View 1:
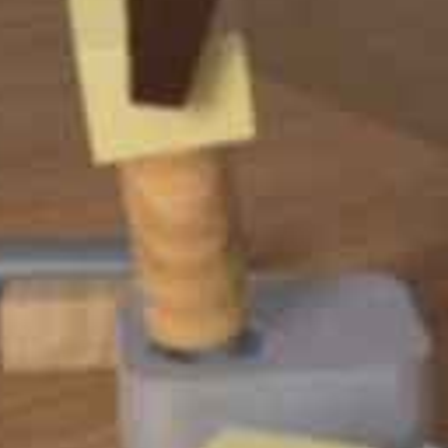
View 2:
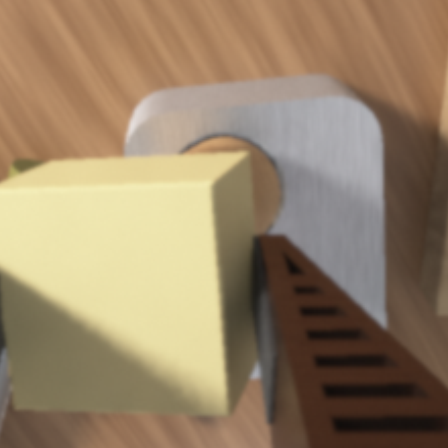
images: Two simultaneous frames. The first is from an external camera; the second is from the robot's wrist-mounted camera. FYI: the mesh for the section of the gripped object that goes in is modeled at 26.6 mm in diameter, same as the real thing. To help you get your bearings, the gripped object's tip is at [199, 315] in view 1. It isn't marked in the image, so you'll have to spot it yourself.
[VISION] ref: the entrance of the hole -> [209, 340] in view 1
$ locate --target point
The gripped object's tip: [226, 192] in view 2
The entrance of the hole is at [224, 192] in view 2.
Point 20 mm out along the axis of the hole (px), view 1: [206, 263]
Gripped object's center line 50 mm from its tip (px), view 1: [173, 142]
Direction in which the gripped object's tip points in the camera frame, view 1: [0.08, 0.88, 0.46]
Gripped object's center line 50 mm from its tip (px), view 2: [171, 243]
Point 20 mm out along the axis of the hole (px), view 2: [228, 218]
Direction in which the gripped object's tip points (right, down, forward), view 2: [0.26, -0.27, 0.93]
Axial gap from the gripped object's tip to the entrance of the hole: 7 mm
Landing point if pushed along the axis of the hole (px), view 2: [224, 184]
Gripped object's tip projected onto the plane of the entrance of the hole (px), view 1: [200, 341]
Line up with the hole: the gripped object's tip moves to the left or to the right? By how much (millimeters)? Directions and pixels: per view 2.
0 mm
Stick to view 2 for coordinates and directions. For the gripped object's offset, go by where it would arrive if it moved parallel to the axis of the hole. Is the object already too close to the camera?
Yes
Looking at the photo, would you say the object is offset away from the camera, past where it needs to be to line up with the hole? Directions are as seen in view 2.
No
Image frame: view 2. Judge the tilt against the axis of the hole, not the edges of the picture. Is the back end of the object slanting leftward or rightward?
It slants leftward.
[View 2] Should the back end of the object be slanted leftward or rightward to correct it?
It should be slanted rightward.
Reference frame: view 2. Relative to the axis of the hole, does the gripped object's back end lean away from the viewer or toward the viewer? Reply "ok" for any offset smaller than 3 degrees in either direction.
Toward
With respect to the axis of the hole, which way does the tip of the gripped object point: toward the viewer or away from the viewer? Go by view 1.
Away
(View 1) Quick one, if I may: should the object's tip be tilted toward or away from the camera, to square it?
Toward
